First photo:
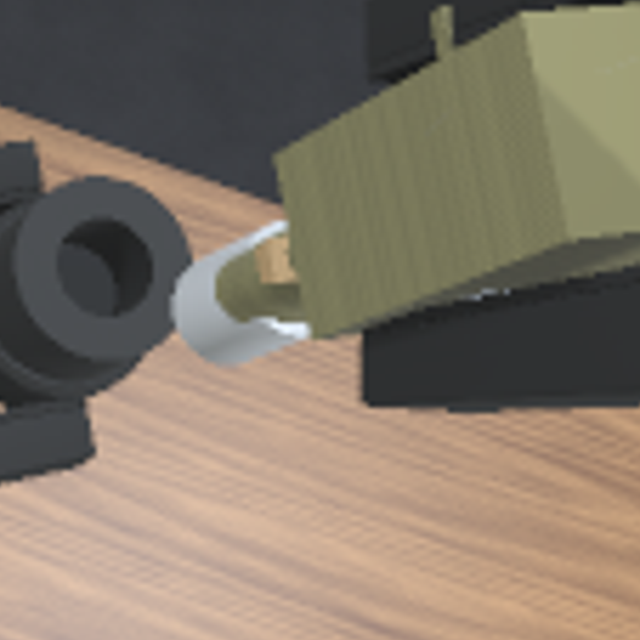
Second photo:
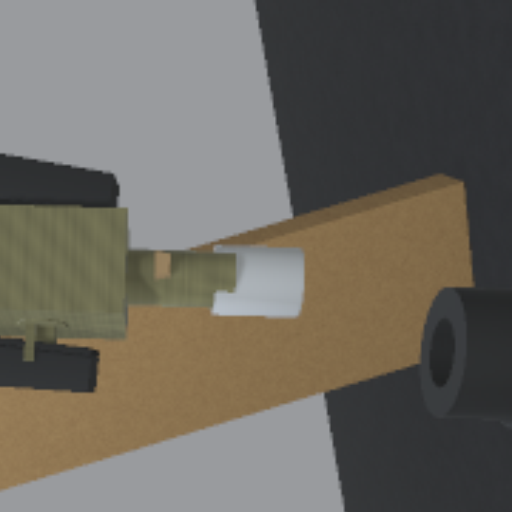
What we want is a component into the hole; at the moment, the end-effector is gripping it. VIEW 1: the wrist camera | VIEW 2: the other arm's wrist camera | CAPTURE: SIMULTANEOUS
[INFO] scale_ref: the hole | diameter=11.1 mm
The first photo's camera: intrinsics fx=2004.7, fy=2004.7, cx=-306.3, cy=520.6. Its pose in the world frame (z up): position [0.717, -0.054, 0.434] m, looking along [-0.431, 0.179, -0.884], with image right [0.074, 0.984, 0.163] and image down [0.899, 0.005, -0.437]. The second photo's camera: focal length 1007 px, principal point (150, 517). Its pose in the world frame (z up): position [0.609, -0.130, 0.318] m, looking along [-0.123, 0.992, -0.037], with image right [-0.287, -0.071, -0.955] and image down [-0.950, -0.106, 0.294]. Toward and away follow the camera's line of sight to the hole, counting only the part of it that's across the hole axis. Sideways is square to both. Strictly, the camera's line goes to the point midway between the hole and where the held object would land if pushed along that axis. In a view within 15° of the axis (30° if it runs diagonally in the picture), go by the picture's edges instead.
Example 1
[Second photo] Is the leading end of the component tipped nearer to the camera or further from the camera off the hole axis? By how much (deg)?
Nearer, 4°
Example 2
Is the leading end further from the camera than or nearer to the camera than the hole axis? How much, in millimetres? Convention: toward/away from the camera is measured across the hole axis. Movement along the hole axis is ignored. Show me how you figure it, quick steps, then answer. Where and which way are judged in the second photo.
The second photo: leading end at (299, 282), hole at (441, 352)
The first photo: leading end at (220, 312), hole at (105, 267)
Let g be the gap along the axis, d the offset away from the second photo's camera, and s the offset downward in the second photo
s ≈ -10.2 mm
In the second photo it looks 22.6 mm out along the axis: 0.94 g + 0.34 d + 0.01 s = 22.6
In the first photo it looks 9.9 mm across the axis (down is positive): 0.64 d - 0.77 s = 9.9
Solving: g = 23.0 mm, d = 3.2 mm
=> Further, 3.2 mm
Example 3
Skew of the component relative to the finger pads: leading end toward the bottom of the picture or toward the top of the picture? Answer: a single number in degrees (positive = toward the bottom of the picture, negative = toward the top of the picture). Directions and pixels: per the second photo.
-6
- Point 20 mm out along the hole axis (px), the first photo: (181, 215)
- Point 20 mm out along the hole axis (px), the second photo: (318, 349)
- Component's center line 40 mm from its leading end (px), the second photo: (49, 275)
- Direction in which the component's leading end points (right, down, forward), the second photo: [1.00, 0.03, 0.00]
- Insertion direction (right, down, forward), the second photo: [1.00, 0.02, 0.07]
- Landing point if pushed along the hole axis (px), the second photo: (440, 287)
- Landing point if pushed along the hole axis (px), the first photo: (128, 362)
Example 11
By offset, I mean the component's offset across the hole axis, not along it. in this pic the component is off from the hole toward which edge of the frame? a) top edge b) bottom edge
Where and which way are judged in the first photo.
b
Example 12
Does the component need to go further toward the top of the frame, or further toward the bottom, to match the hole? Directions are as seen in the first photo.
Further toward the top
